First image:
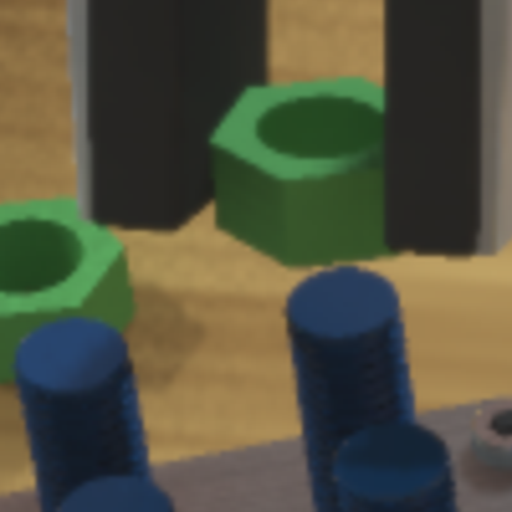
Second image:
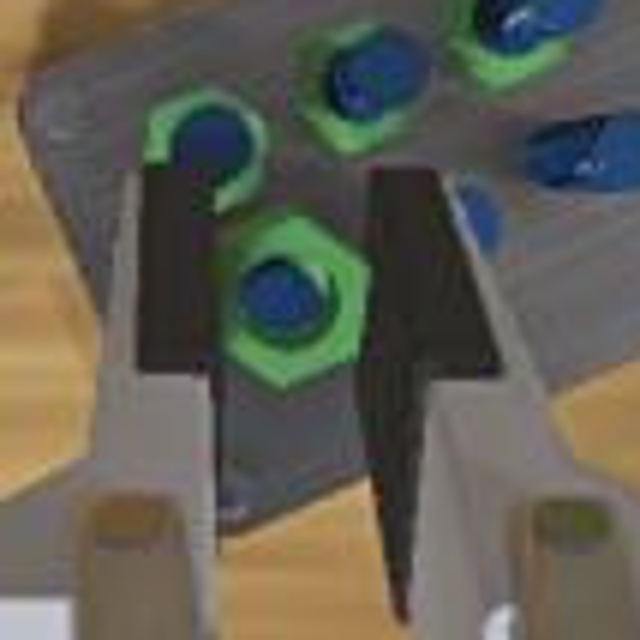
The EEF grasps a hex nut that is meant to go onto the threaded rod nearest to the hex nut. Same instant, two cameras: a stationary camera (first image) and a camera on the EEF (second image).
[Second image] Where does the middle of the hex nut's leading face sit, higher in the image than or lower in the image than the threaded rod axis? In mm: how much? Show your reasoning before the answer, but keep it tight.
Leading end at (283, 282), threaded rod at (283, 306)
Gap along the axis ≈ 9.5 mm
Pushed straight on, it lands at (276, 277)
Its miss has a component of 29.3 px toward the top of the picture
Scale that way ≈ 10.74 px/mm
Offset = 29.3 / 10.74 = 2.7 mm
Answer: higher, 2.7 mm
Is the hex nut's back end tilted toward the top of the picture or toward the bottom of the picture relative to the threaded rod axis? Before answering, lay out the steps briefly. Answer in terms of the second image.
Leading end at (283, 282)
10 mm back along its center line: (291, 311)
If it were straight, that would be at (293, 289)
The difference has a component of 22.9 px toward the bottom of the picture
At about 12.23 px/mm, that's 22.9 / 12.23 = 1.9 mm
Its back end leans asin(1.9 / 10) = 11° that way, so its leading end points toward the top of the picture
Answer: down
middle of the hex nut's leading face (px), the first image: (327, 218)
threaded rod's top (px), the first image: (341, 301)
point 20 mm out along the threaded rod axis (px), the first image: (308, 65)
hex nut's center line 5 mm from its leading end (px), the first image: (322, 151)
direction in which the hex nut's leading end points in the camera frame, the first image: [-0.03, 0.78, 0.63]
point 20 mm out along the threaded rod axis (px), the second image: (301, 323)
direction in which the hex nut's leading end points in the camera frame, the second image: [-0.01, -0.12, 0.99]
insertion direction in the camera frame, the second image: [-0.02, 0.07, 1.00]
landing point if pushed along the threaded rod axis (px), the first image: (343, 328)
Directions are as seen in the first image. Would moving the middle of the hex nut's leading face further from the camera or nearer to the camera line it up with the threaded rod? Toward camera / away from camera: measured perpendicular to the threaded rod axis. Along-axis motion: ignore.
further
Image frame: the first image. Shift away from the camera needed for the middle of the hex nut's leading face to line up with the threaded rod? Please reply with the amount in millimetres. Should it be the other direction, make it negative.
2.8
